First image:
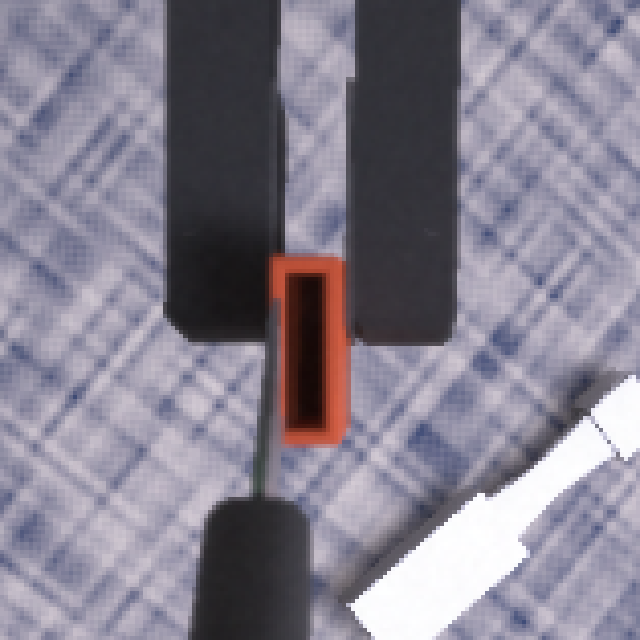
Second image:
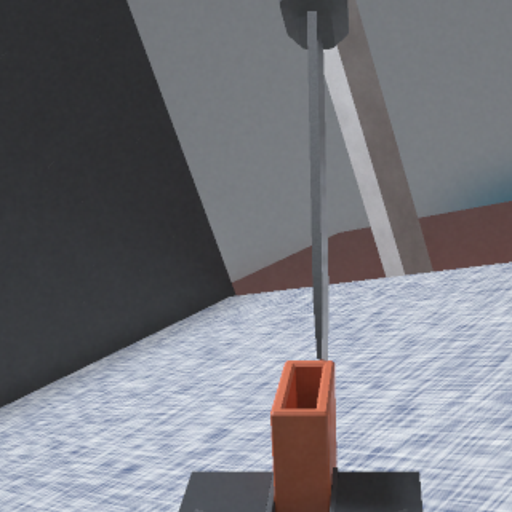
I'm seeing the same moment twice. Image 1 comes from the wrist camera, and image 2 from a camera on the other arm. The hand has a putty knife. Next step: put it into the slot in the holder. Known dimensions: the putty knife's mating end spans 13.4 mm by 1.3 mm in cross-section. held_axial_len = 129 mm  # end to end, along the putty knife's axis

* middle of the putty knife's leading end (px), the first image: [278, 352]
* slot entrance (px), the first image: [304, 351]
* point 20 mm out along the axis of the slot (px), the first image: [294, 354]
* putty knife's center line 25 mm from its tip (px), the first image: [268, 457]
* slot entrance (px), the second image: [304, 384]
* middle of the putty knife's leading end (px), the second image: [322, 360]
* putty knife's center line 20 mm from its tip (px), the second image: [319, 217]
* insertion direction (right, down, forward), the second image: [0.00, 0.93, 0.38]
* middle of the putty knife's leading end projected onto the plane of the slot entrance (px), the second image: [323, 384]
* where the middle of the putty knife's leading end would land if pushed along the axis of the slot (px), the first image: [280, 352]
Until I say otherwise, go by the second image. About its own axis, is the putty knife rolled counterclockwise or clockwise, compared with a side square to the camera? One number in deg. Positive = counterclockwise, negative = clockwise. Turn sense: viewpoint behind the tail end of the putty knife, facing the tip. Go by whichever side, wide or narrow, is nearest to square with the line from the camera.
-4
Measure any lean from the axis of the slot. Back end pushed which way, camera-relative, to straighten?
Toward the camera.
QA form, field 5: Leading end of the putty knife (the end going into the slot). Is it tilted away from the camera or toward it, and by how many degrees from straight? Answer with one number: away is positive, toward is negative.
-22°
